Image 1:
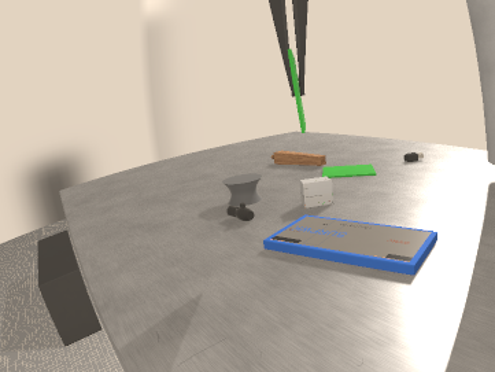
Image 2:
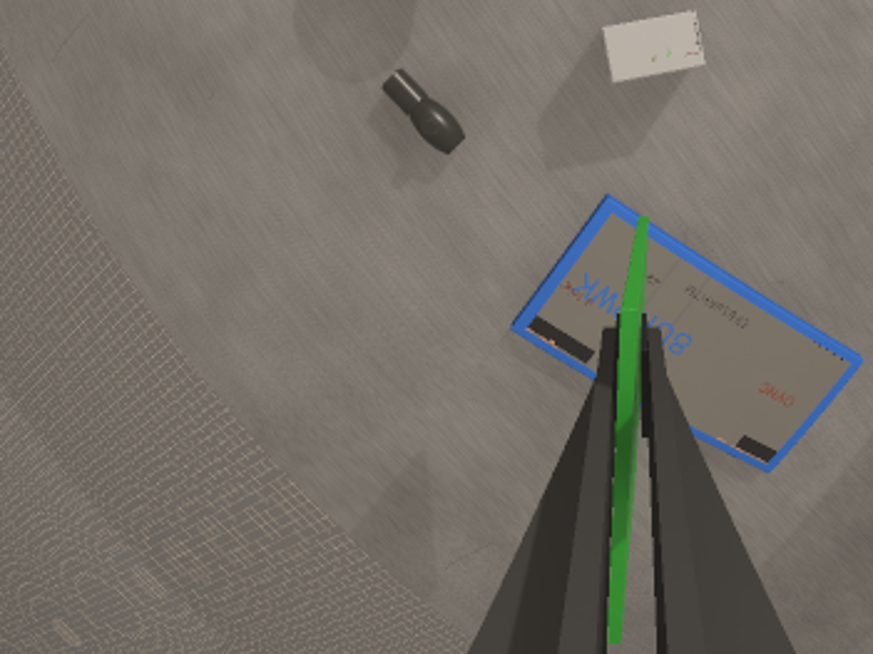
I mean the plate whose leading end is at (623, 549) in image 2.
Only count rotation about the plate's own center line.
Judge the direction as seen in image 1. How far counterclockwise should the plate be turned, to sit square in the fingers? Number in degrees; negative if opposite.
-3
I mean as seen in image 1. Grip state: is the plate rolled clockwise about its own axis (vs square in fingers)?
No
